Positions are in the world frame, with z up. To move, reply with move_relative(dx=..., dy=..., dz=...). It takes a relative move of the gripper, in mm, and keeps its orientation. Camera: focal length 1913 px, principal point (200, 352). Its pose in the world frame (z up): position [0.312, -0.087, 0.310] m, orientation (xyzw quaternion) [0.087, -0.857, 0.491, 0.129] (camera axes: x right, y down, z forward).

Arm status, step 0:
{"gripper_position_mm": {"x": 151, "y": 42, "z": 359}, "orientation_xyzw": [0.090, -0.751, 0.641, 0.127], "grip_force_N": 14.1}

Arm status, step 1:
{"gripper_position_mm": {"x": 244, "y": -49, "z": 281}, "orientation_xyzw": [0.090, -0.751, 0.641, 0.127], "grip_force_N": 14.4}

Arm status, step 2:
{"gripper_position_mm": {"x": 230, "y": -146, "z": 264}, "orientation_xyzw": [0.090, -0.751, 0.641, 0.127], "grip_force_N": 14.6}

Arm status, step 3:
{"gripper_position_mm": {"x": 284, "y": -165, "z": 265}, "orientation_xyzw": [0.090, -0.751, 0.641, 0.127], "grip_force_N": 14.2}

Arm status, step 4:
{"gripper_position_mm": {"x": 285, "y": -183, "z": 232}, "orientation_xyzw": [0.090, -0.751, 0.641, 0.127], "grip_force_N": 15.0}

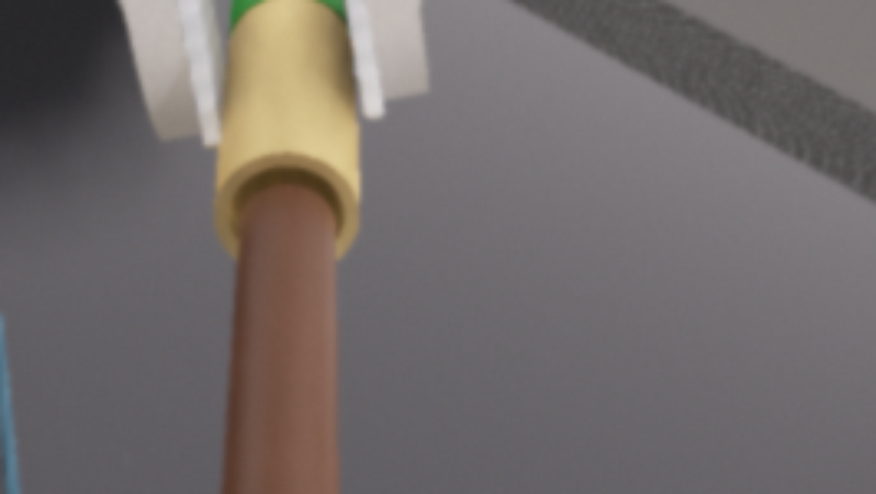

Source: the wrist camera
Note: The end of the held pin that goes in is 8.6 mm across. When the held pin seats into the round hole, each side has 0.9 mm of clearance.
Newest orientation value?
[0.090, -0.751, 0.641, 0.127]

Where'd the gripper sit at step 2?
{"x": 230, "y": -146, "z": 264}

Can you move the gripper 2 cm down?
move_relative(dx=0, dy=0, dz=-20)
